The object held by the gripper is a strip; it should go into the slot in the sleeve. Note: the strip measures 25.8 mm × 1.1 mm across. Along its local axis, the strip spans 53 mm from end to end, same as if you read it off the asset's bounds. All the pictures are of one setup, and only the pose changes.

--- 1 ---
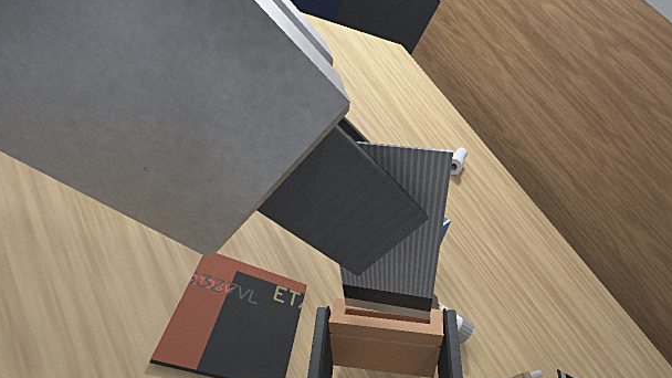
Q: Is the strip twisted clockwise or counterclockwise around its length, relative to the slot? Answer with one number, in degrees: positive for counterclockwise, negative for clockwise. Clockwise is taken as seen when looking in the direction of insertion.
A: -5
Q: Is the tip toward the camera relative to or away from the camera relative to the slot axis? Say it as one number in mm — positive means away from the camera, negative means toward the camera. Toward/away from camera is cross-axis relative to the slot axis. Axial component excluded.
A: -2.7
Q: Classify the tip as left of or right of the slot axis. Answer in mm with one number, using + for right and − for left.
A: -0.1
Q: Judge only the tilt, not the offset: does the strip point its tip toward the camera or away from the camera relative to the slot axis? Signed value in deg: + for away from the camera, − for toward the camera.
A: +8

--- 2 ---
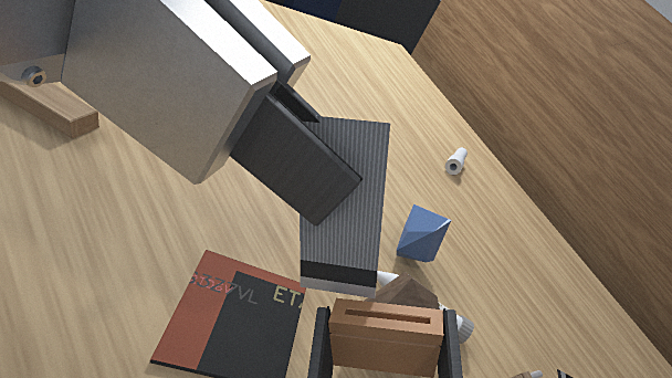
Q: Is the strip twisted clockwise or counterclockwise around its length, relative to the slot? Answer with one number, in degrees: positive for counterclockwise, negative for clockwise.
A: -3
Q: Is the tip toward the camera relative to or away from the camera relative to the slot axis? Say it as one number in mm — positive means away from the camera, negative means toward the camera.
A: +10.8
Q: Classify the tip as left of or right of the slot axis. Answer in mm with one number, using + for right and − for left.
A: -16.1
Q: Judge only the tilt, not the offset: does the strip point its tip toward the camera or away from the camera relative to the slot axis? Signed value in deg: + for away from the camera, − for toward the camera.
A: -15

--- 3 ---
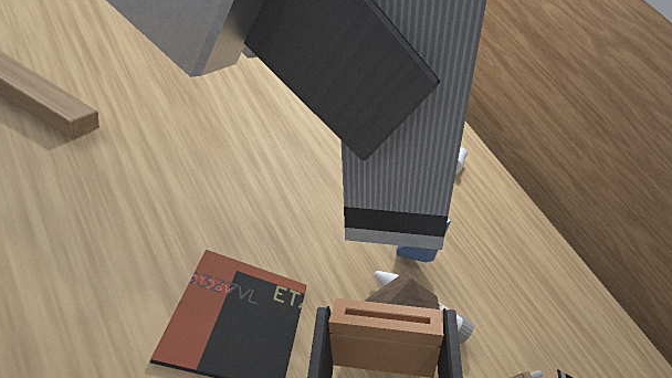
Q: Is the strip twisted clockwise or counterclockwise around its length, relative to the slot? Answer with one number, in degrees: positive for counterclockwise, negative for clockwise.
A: 0
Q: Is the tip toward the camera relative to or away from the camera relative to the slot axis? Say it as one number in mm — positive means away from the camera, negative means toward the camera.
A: +0.1
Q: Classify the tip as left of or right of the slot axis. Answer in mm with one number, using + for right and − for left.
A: +0.4
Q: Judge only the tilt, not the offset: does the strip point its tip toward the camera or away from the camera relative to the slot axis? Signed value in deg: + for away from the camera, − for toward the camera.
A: 0

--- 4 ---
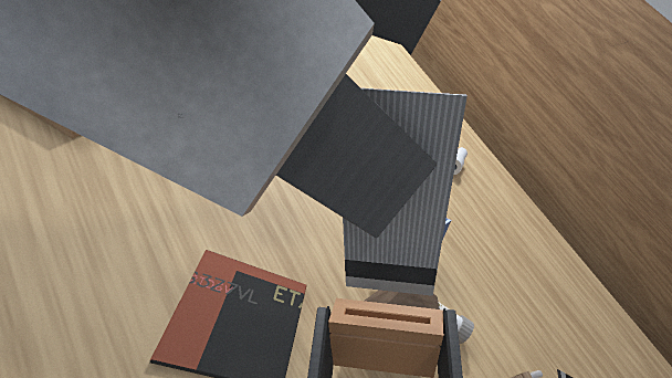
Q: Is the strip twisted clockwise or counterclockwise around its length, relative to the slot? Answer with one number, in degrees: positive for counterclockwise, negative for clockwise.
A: 0
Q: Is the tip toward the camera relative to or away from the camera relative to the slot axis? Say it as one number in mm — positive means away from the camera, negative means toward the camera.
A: 0.0
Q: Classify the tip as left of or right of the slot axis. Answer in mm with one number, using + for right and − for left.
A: +0.1
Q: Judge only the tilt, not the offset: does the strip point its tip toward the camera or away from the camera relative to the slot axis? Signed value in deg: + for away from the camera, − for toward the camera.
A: 0

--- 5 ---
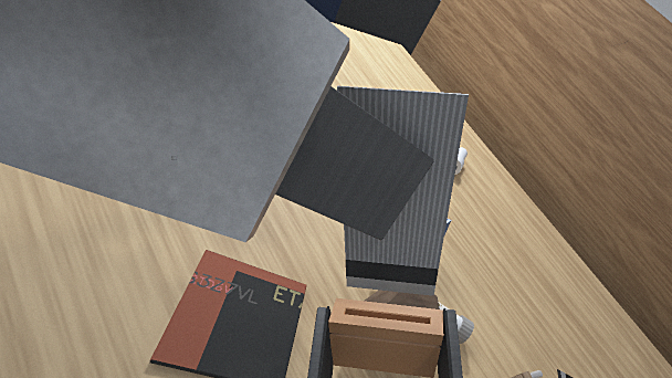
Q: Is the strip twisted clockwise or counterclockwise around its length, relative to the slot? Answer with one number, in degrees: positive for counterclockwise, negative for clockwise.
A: 0
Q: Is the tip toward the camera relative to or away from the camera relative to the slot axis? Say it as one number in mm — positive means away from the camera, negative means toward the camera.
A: -0.2
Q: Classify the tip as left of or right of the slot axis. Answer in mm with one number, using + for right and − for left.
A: +0.3
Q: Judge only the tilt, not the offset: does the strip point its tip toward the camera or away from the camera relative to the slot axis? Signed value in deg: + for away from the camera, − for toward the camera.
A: 0

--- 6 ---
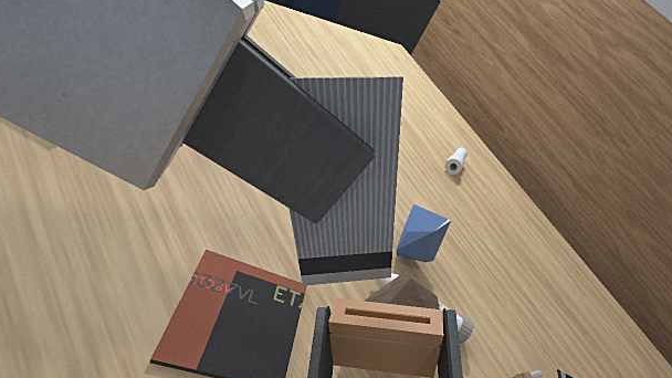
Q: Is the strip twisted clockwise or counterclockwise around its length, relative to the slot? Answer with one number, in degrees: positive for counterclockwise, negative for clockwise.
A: +17
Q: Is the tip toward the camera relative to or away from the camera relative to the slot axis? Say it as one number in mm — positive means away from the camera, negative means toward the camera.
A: +1.5
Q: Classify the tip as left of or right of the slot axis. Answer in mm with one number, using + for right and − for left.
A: -12.2
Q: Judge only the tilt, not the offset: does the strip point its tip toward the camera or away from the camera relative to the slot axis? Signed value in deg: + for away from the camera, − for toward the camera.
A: +3

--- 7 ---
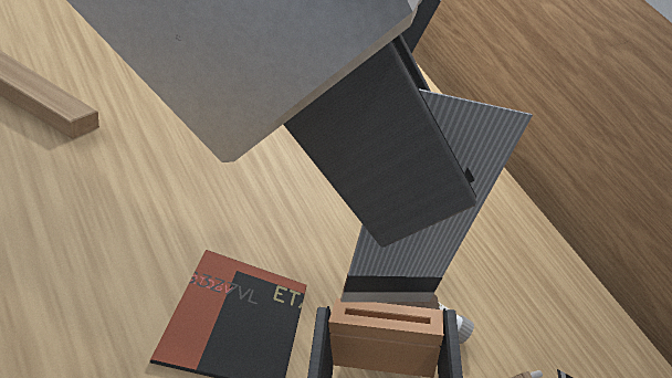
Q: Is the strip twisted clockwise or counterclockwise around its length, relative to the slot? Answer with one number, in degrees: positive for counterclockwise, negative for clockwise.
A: +21
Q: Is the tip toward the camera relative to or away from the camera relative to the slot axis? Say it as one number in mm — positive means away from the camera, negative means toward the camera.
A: -7.5
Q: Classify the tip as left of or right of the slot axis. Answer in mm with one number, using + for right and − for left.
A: -0.4
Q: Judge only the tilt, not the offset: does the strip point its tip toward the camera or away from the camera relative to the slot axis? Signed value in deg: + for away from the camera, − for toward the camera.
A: +3

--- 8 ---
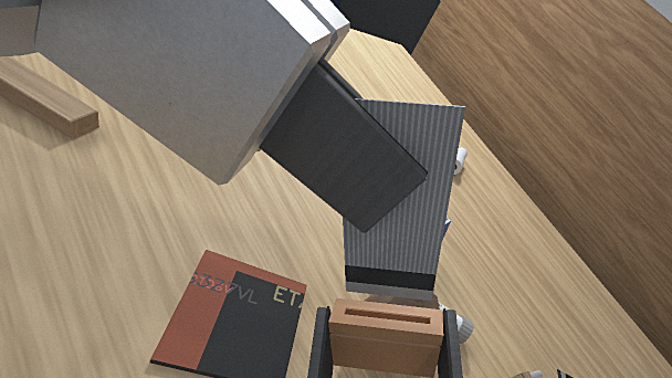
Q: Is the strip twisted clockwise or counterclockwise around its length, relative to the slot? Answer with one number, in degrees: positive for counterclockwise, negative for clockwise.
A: 0
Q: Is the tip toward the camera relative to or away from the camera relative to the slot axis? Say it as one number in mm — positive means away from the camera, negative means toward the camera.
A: 0.0
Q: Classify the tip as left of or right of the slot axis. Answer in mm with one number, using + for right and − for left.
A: 0.0
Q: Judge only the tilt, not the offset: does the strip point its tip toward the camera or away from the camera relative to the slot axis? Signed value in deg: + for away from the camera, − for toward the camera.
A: 0
